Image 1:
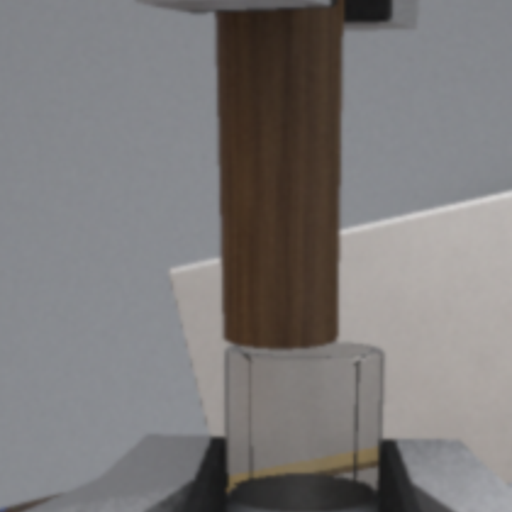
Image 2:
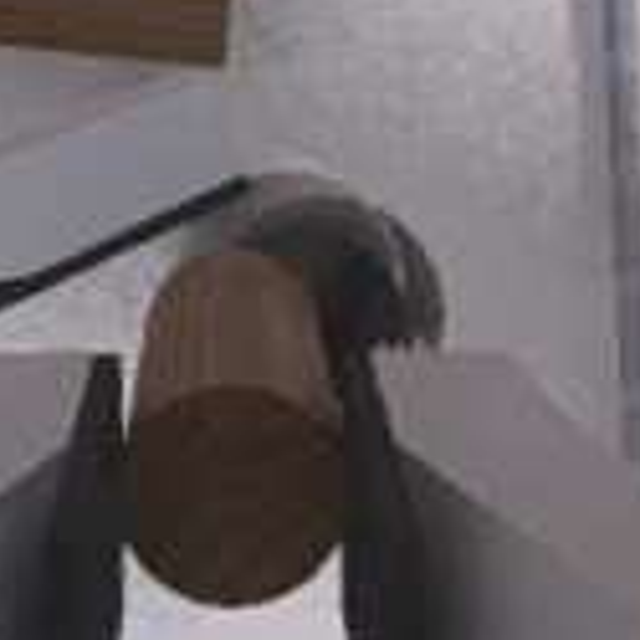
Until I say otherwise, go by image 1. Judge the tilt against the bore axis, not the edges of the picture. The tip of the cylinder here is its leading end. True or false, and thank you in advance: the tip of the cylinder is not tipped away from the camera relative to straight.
False
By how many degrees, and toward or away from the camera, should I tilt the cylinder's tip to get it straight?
6.5 degrees, toward the camera.
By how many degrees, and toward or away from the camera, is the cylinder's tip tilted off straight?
6.5 degrees, away from the camera.
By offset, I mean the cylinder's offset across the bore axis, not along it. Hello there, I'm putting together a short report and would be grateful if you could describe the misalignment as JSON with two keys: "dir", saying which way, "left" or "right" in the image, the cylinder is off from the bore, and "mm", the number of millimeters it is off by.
{"dir": "left", "mm": 3.3}
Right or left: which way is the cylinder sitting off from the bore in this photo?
left
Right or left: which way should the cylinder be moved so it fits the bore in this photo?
right
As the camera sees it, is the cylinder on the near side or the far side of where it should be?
the near side
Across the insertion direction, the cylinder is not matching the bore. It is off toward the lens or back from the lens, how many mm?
Toward the lens, 7.6 mm.
